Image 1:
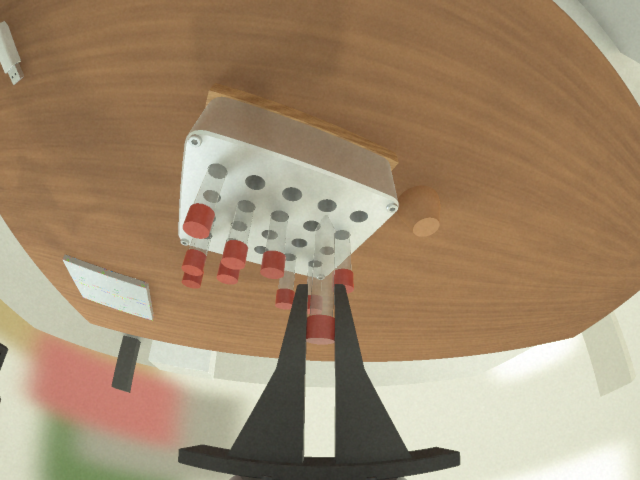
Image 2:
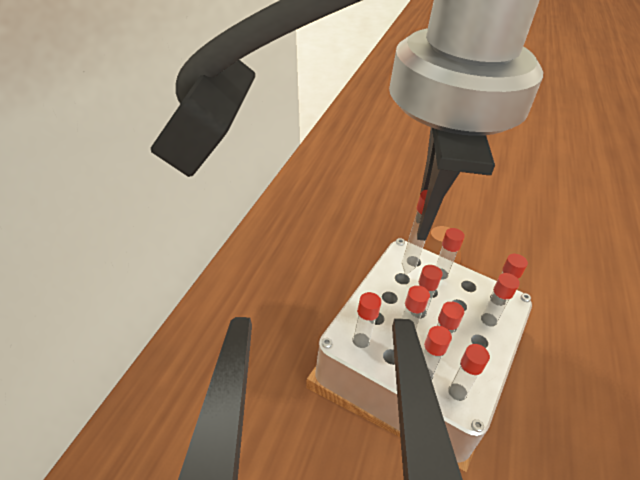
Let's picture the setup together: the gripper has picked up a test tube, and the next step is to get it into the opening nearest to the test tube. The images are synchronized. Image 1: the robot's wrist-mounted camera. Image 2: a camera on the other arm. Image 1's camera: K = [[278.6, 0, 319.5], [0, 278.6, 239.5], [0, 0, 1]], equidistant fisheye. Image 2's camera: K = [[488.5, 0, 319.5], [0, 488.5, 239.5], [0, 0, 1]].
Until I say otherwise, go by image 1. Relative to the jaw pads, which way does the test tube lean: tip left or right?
right
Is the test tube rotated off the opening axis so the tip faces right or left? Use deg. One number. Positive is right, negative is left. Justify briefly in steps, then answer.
Tip at [326, 216]
50 mm back along its center line: [321, 310]
If it were straight, that would be at [324, 309]
The difference has a component of 2.9 px left
At about 2.4 px/mm, that's 2.9 / 2.4 = 1.2 mm
Its rear end leans asin(1.2 / 50) = 1° that way, so its tip points right
Answer: 1
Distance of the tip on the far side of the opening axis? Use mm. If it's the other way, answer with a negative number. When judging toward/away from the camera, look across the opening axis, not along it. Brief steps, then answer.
Image 1: tip at [326, 216], opening at [327, 205]
Image 2: tip at [406, 273], opening at [402, 278]
Let g be the gap along the axis, d the offset away from image 1's camera, and s the offset to the right in image 1
s ≈ -0.4 mm
In image 1 it looks 5.4 mm out along the axis: 0.75 g + 0.67 d = 5.4
In image 2 it looks 1.4 mm across the axis (right is positive): 0.97 d - 0.23 s = 1.4
Solving: g = 6.0 mm, d = 1.3 mm
Answer: 1.3
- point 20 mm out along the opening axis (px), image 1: [326, 237]
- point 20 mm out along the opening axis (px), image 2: [408, 257]
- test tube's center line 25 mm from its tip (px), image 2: [415, 245]
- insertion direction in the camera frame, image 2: [-0.08, 0.73, 0.68]
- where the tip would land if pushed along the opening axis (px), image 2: [404, 279]
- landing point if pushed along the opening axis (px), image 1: [326, 207]
